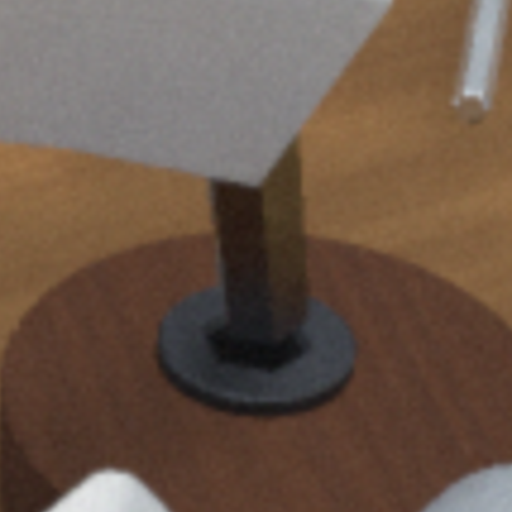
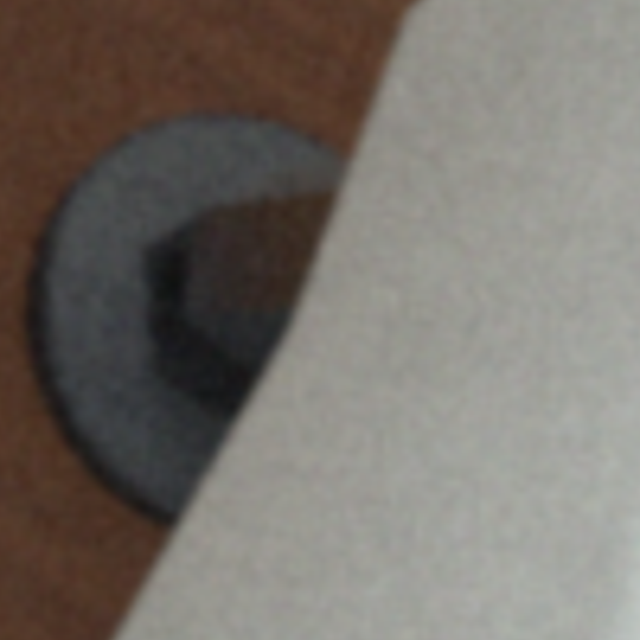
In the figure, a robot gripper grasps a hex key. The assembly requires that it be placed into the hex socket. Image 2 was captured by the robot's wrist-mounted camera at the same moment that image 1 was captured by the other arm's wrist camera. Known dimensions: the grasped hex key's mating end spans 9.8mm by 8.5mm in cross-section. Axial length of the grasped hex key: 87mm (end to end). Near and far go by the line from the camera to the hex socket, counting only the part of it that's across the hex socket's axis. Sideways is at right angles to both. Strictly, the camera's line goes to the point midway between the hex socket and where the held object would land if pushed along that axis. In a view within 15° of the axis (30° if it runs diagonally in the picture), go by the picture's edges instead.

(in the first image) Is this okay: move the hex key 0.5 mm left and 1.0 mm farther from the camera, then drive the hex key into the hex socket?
No. That move goes the wrong way. Tilt the hex key's tail end 8° right and 15° farther from the camera, pivoting on its tip. Twist it 5° counterclockwise, as seen from its tail end. Shift the hex key 0.5 mm left and 1.0 mm closer to the camera. Then push it straight in.
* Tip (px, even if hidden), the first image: [264, 313]
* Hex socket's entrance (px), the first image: [257, 338]
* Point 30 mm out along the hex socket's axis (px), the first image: [287, 82]
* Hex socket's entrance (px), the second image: [250, 314]
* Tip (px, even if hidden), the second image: [264, 274]
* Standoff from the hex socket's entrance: 2.4 mm
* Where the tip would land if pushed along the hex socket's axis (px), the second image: [243, 291]
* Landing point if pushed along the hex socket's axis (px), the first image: [262, 332]
